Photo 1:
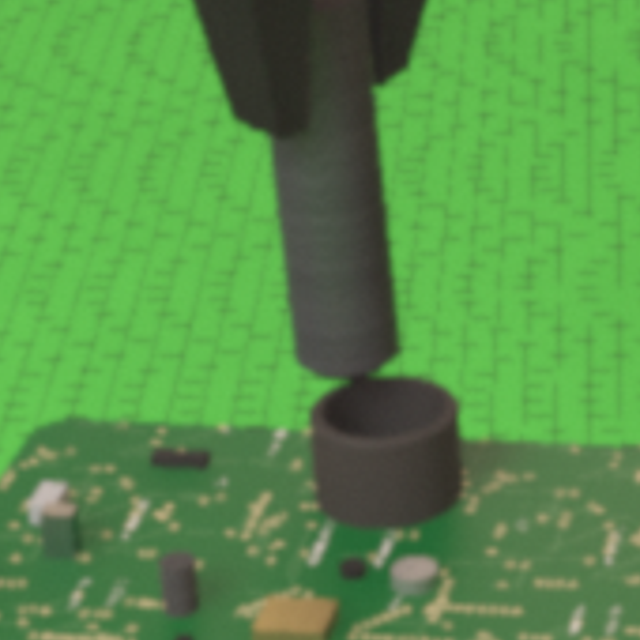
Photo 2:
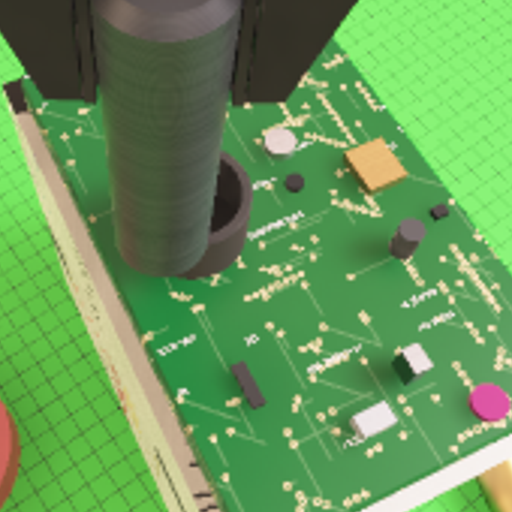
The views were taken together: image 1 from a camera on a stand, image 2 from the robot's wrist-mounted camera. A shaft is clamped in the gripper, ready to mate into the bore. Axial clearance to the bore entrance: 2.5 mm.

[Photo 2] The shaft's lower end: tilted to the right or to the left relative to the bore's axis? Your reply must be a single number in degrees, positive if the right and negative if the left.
-2
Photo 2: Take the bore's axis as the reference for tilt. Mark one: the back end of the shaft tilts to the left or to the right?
right
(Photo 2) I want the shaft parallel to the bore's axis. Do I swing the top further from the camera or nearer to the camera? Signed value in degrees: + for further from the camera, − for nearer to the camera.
1
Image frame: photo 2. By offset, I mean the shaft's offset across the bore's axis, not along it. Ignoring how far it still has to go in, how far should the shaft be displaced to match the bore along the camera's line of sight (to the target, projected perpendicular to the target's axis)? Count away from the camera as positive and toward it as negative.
+11.5 mm
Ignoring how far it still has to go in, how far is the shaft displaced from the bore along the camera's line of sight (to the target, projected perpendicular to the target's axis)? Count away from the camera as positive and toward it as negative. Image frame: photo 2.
-11.5 mm
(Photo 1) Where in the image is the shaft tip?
(349,361)
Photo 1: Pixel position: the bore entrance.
(384,407)
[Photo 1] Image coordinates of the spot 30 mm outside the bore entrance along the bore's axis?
(372,234)
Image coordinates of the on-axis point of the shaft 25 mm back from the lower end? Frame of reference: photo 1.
(333,220)
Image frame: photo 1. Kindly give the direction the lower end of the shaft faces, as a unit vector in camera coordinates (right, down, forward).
[0.04, 0.91, 0.42]
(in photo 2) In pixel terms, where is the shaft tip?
(161,239)
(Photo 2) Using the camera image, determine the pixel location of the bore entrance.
(192,192)
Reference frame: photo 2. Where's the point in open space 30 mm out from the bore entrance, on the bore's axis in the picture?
(195,94)
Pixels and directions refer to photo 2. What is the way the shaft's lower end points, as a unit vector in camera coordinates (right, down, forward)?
[0.00, 0.43, 0.90]
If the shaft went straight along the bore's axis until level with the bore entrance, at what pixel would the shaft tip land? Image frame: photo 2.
(161,245)
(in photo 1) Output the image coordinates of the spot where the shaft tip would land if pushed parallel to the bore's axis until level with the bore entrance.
(350,375)
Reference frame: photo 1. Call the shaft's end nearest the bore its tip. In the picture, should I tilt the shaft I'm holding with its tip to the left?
Yes
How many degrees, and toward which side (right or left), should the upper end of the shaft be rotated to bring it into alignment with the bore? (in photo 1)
2° to the right
